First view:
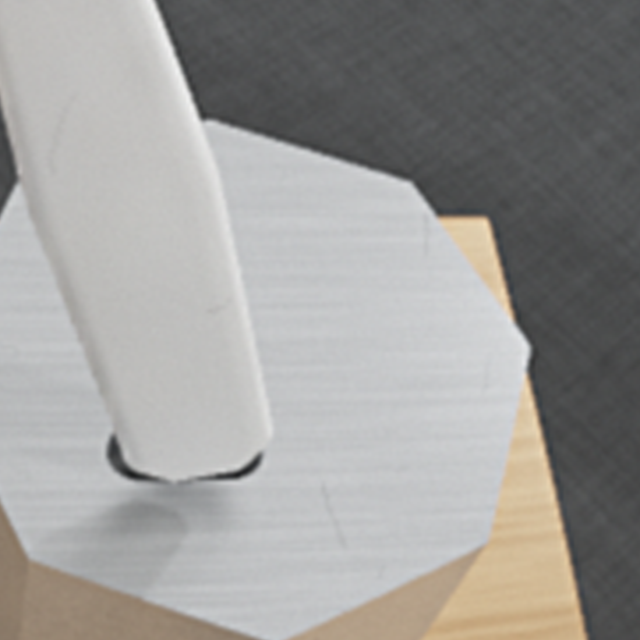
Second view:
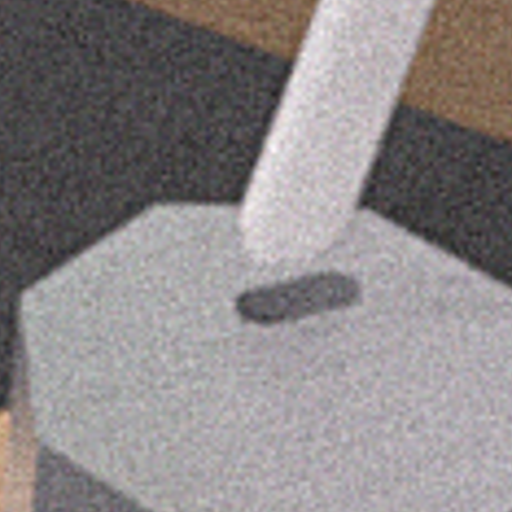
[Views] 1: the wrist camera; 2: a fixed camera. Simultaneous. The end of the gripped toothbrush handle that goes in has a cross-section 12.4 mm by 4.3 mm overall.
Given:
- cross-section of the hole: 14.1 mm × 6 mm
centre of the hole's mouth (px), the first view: (185, 451)
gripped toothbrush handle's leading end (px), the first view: (204, 462)
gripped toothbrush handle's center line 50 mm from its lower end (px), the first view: (88, 81)
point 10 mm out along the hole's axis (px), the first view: (201, 391)
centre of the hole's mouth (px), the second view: (298, 297)
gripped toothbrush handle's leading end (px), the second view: (279, 256)
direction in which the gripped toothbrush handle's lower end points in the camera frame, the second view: [-0.29, 0.90, 0.33]
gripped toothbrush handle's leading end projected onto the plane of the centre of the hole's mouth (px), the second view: (276, 282)
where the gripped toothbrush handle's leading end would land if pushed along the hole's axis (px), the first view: (198, 480)
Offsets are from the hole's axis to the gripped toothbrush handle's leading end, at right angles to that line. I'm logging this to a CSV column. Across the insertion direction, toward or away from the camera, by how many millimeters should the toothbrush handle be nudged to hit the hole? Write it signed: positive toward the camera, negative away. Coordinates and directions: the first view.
-2.5
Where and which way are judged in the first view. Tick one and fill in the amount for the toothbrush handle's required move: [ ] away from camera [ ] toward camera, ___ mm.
Away from camera, 2.5 mm
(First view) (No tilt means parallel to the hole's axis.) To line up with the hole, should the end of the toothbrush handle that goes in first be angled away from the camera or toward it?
toward
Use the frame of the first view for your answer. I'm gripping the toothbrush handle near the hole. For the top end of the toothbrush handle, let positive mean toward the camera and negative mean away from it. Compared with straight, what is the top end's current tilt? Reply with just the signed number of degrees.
6
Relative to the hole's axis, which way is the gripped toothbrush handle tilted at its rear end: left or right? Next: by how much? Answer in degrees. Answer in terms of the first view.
left, 15°
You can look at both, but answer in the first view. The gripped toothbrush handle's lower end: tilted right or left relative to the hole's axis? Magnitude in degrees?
right, 15°
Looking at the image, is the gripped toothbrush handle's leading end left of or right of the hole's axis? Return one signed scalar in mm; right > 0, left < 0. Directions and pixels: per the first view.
1.8
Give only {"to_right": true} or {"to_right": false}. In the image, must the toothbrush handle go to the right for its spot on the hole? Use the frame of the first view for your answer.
{"to_right": false}
